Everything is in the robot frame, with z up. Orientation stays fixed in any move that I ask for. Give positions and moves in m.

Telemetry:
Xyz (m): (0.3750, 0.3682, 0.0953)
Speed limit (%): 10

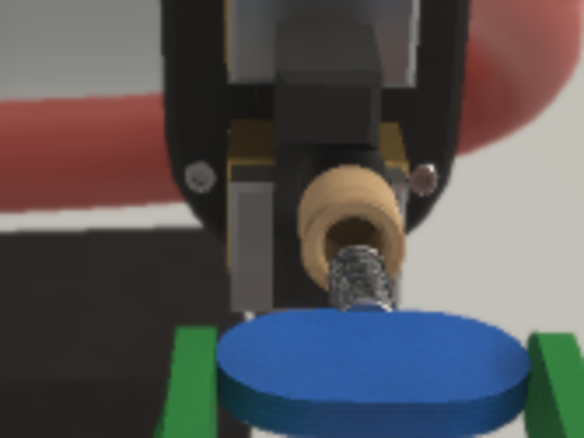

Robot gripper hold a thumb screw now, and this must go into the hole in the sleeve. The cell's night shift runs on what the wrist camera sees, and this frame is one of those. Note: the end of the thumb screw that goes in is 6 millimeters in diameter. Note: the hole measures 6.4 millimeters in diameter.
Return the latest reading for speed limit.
10%
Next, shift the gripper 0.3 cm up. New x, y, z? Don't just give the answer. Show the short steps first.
Now at (0.3750, 0.3682, 0.0953)
Move by (0.0000, 0.0000, 0.0030)
x: 0.3750 + 0.0000 = 0.3750
y: 0.3682 + 0.0000 = 0.3682
z: 0.0953 + 0.0030 = 0.0983
So: (0.3750, 0.3682, 0.0983)
